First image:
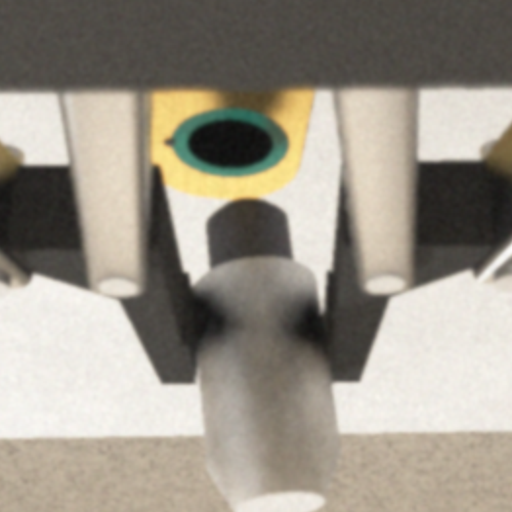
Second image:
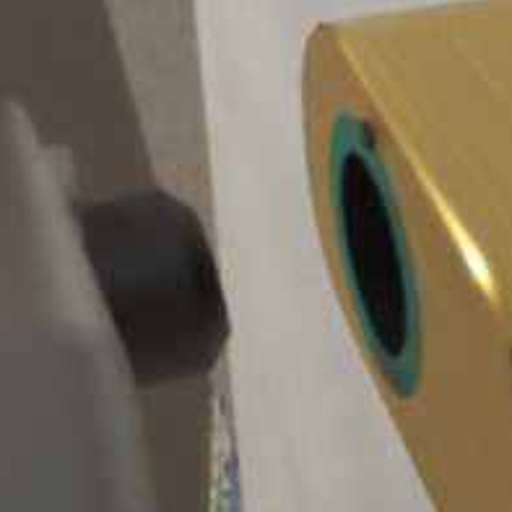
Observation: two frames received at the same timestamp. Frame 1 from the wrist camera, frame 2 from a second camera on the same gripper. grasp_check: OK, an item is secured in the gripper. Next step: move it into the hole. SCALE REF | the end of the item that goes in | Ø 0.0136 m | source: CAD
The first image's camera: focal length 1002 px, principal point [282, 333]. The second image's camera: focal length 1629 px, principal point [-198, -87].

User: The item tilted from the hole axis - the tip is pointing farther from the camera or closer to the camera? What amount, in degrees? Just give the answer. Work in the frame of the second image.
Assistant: closer, 2°
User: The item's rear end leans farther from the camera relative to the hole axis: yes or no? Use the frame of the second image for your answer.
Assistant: yes
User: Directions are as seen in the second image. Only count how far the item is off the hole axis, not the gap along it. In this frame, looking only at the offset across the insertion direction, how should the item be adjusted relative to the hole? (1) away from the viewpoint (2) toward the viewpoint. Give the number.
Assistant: 2
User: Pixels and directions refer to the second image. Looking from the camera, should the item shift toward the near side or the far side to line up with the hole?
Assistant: Near side
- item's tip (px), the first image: [245, 213]
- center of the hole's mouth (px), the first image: [230, 144]
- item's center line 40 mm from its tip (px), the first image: [272, 446]
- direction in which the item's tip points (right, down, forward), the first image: [-0.11, -0.90, 0.43]
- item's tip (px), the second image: [210, 270]
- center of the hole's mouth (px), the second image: [372, 252]
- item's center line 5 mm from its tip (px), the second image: [142, 287]
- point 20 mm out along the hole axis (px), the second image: [84, 293]
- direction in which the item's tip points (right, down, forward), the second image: [0.96, -0.26, -0.08]
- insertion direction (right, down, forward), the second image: [0.99, -0.16, -0.06]
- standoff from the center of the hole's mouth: 10.4 mm
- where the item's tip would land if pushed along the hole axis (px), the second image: [355, 250]
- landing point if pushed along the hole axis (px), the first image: [246, 159]
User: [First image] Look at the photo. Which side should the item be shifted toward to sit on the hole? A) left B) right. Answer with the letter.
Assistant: A
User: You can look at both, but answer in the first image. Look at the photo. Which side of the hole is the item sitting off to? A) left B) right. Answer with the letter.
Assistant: B
